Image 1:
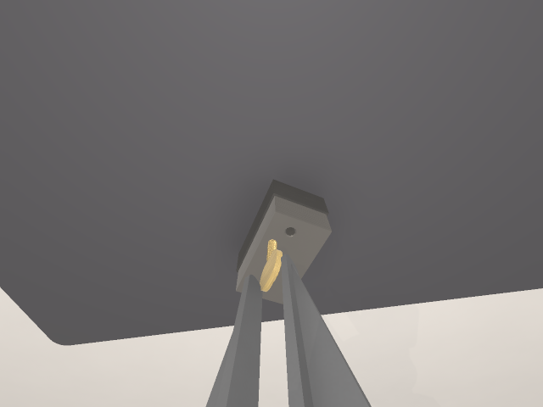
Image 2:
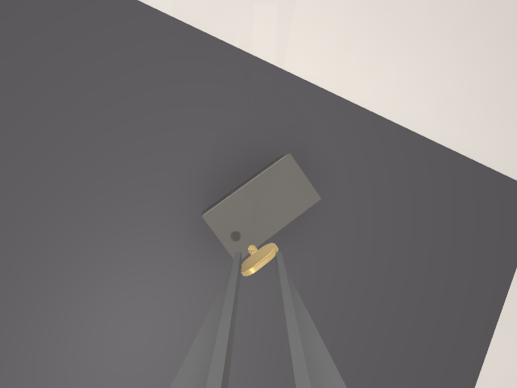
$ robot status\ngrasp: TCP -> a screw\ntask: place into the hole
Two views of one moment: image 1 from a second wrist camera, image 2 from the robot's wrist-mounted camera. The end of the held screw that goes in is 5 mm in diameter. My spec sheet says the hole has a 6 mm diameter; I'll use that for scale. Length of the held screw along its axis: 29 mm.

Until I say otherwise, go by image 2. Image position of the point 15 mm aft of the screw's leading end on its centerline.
[256, 255]

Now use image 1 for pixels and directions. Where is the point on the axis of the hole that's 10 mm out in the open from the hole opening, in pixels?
[291, 242]

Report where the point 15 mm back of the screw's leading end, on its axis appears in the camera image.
[271, 261]

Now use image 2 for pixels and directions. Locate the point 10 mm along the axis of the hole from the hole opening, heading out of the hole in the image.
[236, 239]

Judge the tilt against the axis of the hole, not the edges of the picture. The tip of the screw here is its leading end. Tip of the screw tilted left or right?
Left

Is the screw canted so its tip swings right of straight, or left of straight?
Left

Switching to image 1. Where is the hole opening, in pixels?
[290, 232]

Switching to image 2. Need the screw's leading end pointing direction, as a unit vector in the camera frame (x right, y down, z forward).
[-0.19, -0.03, 0.98]

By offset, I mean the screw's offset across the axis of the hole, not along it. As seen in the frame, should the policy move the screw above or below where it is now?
Above

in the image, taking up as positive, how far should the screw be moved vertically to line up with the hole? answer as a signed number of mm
+5.8 mm

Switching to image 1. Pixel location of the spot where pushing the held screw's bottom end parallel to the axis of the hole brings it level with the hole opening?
[272, 231]

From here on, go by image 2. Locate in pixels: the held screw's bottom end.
[252, 248]

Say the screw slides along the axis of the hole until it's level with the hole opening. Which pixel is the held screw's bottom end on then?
[250, 245]

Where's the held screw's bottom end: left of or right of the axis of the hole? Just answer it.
right

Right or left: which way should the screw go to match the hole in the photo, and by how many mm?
Left, 8.9 mm

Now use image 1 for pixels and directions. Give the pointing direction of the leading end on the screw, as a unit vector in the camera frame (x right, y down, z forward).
[0.04, -0.51, 0.86]

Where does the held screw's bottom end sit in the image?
[272, 242]

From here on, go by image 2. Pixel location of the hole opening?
[235, 236]

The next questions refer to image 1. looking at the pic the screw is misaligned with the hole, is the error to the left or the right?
to the left
